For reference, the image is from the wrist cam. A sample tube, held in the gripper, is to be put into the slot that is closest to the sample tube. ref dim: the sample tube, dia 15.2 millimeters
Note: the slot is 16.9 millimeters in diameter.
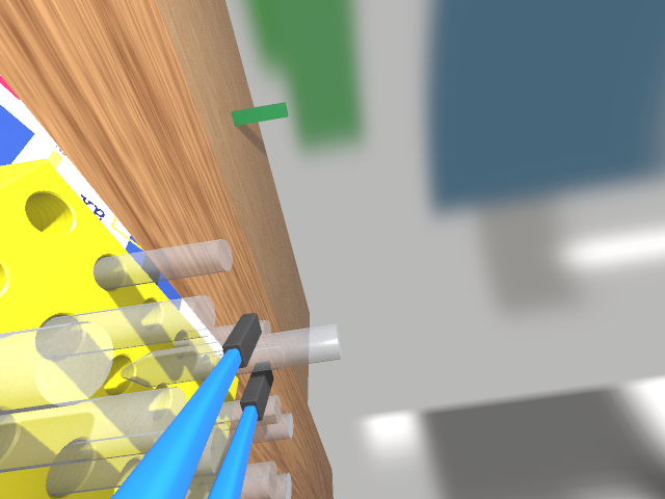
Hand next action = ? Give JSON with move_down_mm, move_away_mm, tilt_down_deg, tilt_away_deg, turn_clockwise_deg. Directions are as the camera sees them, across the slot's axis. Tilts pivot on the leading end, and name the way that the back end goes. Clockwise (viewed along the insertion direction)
{"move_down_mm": 0.5, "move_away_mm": -0.1, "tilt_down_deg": 0, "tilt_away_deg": 0, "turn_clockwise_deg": 0}
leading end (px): [123, 373]
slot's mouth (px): [121, 374]
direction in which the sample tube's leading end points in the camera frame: [-0.99, 0.16, 0.03]
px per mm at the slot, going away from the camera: 1.8
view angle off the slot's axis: 49°
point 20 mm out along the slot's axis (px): [162, 368]
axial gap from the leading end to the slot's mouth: 1 mm
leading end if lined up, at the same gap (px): [123, 374]
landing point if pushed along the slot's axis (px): [121, 373]
